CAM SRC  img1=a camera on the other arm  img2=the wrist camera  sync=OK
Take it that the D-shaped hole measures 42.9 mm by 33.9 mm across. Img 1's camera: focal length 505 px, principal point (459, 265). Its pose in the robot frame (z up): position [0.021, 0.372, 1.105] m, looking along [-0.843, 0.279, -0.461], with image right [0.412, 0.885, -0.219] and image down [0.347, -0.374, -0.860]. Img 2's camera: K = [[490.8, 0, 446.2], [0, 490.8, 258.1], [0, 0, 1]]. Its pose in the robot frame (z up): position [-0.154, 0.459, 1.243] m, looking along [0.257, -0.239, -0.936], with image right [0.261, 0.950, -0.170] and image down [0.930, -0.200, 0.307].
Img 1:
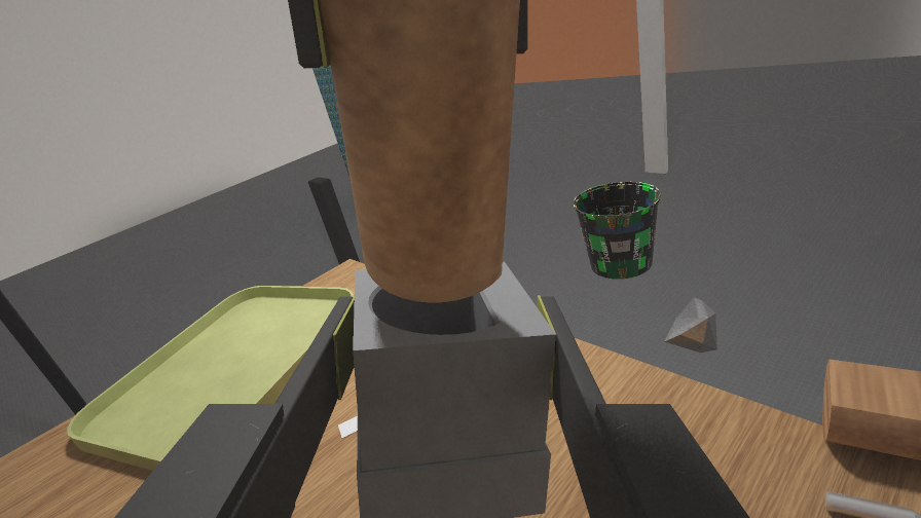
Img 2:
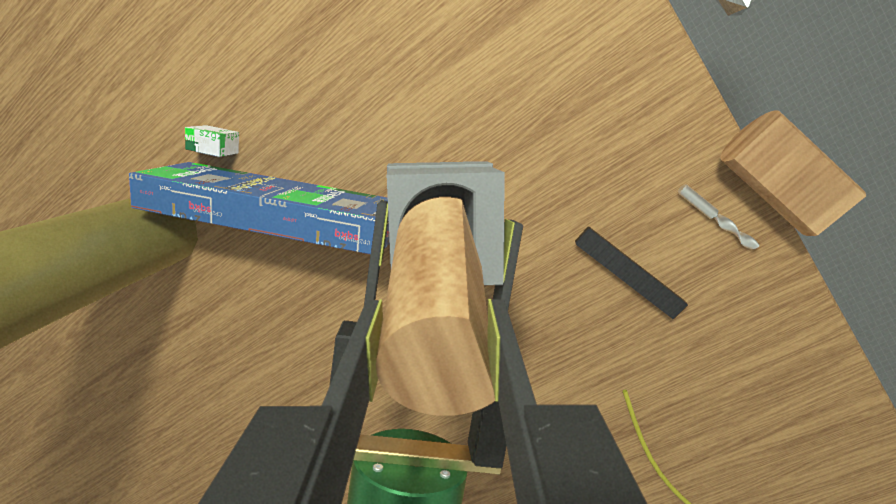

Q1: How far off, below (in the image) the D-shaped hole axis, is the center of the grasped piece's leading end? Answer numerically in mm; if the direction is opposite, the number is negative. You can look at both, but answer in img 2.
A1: +1
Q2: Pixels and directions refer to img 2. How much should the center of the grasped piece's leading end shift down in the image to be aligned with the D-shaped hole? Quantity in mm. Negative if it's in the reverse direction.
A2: -1
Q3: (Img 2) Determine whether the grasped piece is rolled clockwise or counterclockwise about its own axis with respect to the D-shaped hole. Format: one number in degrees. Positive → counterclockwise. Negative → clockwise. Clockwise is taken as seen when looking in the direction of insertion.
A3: +16
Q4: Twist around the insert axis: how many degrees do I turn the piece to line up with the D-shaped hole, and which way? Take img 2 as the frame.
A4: 16°, clockwise
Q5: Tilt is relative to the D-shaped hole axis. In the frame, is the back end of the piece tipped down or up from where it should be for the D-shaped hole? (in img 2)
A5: down
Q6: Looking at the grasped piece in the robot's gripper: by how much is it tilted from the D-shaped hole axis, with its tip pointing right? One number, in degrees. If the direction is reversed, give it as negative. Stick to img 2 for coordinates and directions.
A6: +4
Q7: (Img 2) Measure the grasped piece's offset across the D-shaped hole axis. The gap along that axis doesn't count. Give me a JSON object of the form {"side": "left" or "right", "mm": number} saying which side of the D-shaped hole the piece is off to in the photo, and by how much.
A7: {"side": "left", "mm": 2}
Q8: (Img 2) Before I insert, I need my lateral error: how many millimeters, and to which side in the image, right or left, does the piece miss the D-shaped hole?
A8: 2 mm, left
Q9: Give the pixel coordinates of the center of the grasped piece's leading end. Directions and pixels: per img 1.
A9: (436, 251)
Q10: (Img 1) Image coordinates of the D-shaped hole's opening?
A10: (442, 297)
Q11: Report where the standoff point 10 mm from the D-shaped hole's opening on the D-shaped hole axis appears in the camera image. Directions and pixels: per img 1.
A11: (442, 267)
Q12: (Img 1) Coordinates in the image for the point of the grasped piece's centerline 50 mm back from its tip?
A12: (428, 80)
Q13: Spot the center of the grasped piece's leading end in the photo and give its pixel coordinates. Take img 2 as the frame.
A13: (445, 241)
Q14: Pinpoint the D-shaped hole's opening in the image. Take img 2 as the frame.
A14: (447, 231)
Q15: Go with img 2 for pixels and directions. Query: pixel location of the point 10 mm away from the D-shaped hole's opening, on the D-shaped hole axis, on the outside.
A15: (448, 236)
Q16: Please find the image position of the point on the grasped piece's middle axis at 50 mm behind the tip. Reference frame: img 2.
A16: (445, 316)
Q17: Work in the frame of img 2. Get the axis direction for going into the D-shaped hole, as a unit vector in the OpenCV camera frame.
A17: [-0.08, -0.25, 0.97]
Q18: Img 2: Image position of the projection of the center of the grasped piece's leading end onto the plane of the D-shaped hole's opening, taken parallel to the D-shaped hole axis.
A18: (442, 234)
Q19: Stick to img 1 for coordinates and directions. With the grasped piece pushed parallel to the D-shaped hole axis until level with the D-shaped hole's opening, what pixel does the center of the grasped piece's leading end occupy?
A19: (436, 300)
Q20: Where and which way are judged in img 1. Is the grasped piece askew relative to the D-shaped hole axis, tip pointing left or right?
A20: Right
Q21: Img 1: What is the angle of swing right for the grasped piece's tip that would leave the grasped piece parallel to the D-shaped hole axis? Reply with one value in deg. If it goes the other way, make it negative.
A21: -2
